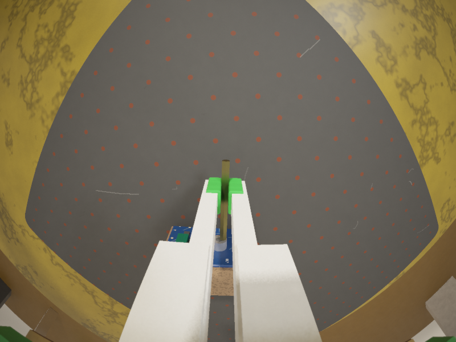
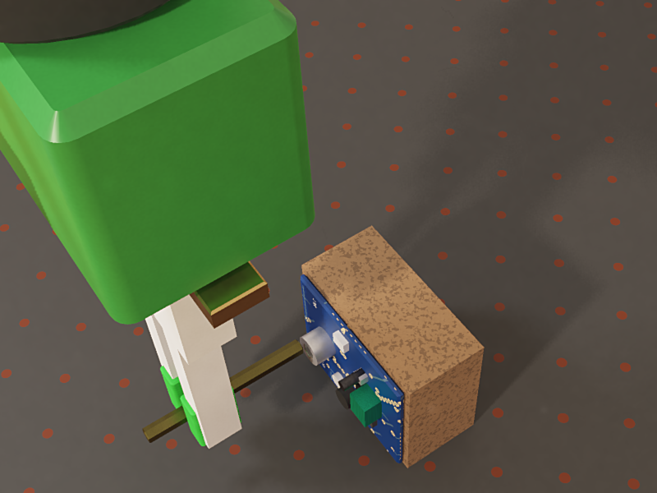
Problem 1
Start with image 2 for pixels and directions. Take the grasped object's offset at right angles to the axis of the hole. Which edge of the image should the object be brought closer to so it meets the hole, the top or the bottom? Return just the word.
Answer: bottom

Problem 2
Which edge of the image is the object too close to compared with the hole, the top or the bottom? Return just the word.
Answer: top
